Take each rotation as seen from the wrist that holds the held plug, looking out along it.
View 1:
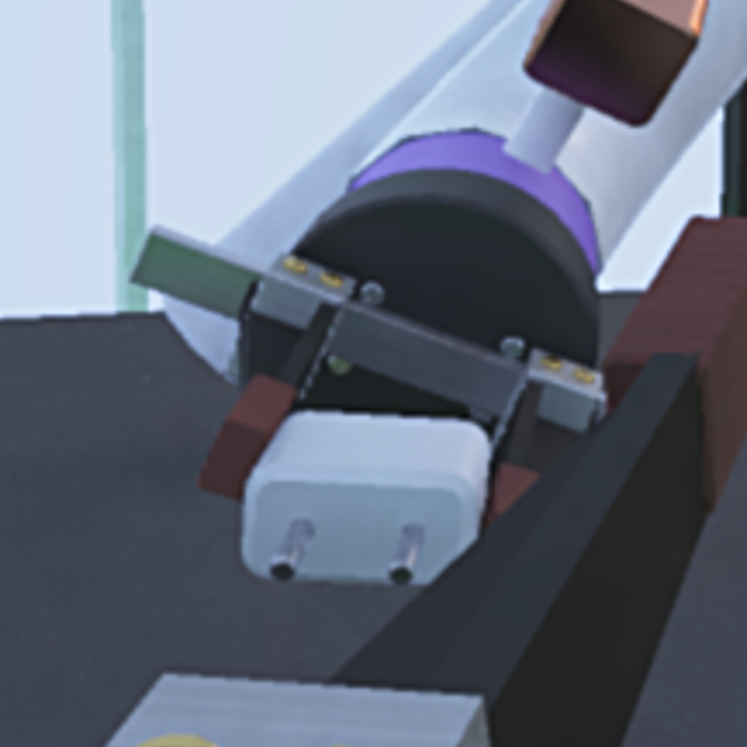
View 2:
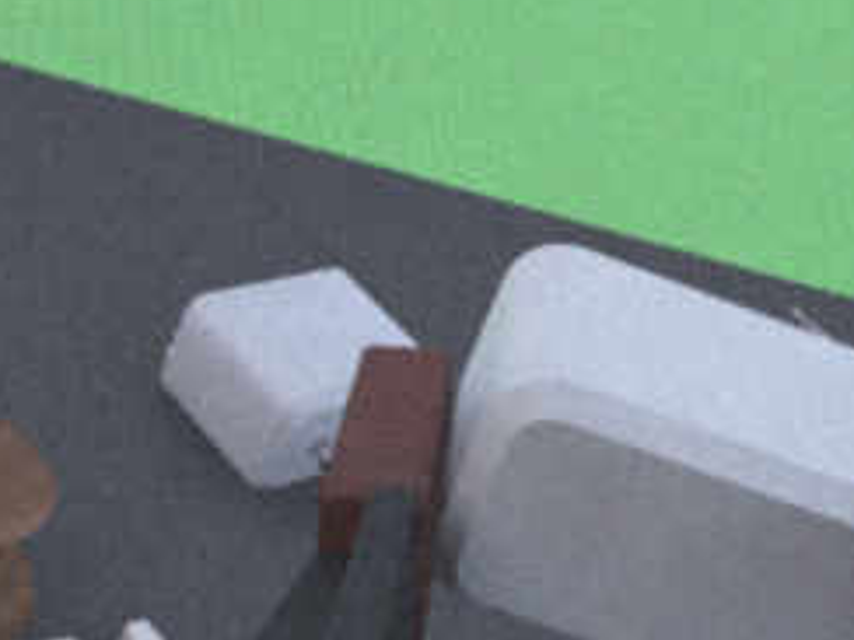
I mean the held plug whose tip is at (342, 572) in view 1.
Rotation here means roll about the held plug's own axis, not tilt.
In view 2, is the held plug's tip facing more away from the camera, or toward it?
away
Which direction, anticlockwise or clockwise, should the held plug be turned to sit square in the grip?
anticlockwise
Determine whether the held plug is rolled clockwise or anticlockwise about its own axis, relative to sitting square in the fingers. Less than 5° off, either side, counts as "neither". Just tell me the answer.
clockwise
